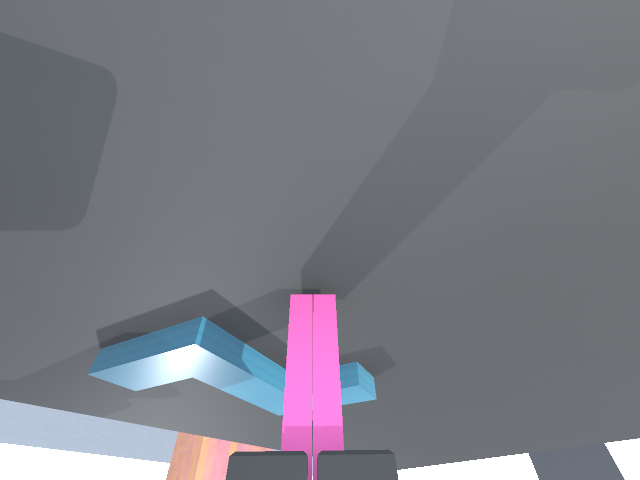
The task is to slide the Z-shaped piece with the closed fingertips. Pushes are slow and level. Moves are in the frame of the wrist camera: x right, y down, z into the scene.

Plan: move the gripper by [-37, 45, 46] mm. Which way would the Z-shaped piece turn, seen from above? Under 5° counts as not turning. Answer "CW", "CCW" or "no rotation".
CCW

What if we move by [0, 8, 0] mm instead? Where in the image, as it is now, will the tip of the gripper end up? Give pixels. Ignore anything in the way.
[312, 330]

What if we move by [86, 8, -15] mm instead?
[581, 343]

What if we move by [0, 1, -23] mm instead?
[311, 328]
